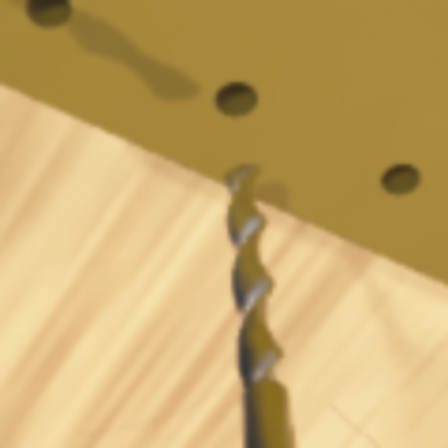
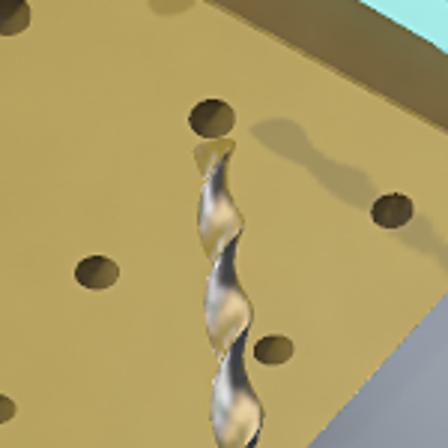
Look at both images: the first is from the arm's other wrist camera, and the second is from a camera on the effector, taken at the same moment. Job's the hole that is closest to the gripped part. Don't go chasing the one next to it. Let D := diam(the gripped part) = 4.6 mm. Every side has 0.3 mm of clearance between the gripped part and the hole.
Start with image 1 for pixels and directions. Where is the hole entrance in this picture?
(236, 99)
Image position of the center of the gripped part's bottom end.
(242, 172)
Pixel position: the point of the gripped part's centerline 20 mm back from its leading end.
(252, 273)
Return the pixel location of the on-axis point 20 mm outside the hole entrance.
(245, 208)
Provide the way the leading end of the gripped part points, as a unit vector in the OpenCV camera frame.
[-0.14, -0.45, 0.88]
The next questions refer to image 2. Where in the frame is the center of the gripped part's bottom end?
(214, 146)
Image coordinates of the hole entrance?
(212, 119)
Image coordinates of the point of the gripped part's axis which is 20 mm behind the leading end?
(227, 295)
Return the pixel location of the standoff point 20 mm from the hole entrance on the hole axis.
(223, 233)
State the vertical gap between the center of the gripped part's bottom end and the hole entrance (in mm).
10 mm
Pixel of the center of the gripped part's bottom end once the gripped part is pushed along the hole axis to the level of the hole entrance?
(210, 94)
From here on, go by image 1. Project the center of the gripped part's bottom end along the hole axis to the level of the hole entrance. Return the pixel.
(238, 121)
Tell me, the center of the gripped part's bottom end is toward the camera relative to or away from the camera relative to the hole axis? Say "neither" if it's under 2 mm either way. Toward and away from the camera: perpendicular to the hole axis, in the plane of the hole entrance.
Away
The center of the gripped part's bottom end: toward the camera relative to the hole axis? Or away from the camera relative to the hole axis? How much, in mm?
Away, 3 mm
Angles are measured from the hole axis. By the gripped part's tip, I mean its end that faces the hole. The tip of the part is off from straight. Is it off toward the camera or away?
away
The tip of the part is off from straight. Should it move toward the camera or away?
toward
